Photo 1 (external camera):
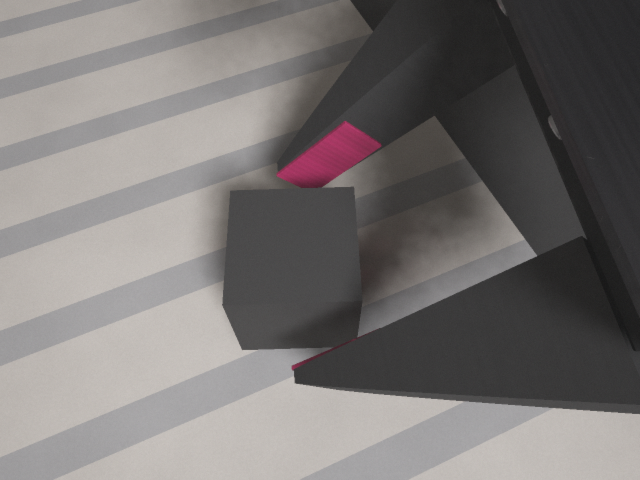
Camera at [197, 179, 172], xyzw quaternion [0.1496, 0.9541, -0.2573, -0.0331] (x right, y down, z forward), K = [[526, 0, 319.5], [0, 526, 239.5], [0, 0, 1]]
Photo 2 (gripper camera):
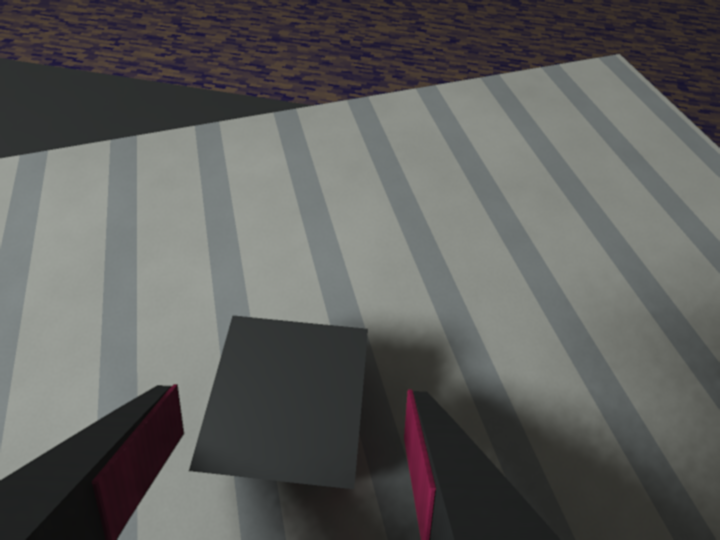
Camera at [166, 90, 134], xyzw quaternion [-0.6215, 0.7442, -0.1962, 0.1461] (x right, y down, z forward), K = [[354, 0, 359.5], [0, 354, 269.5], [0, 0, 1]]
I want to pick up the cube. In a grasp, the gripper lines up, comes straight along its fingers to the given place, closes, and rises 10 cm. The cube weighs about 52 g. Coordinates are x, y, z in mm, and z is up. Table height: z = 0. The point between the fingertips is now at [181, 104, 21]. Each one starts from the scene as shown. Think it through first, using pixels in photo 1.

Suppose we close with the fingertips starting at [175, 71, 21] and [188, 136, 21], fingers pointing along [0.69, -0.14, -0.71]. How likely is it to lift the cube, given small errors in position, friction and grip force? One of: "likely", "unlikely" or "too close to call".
Open fingertips: [295, 185] and [313, 369]
Their height above the table: 21 mm
Way in: clear.
The fingers overlap it by 25 mm from their tips.
Width at the pads: 39 mm
Once gripped, the pads press on it head-on.
Weight: about 52 g
Center of mass: [295, 271]
The pads can hold that.
Answer: likely

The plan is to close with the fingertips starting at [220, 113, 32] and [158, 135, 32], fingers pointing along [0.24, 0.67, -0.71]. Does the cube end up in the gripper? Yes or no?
Open fingertips: [181, 316] and [414, 323]
Their height above the table: 32 mm
Way in: clear.
The fingers overlap it by 18 mm from their tips.
Width at the pads: 39 mm
Once gripped, the pads press on it head-on.
Weight: about 52 g
Center of mass: [295, 271]
The pads can hold that.
Answer: Yes

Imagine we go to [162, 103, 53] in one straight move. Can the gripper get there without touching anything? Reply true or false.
Path of the gripper's tip: [303, 268] to [364, 194]
Height above the table: 21 mm to 53 mm
Nothing is in the way.
Answer: true

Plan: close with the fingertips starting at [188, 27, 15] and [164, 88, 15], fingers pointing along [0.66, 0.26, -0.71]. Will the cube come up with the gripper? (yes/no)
Open fingertips: [233, 116] and [339, 224]
Their height above the table: 15 mm
Way in: a finger hits the cube at [352, 202].
Answer: no

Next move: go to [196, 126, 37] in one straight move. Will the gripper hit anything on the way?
Path of the gripper's tip: [303, 268] to [272, 327]
Height above the table: 21 mm to 37 mm
After 16 mm, a finger hits the cube at [261, 194].
Answer: Yes
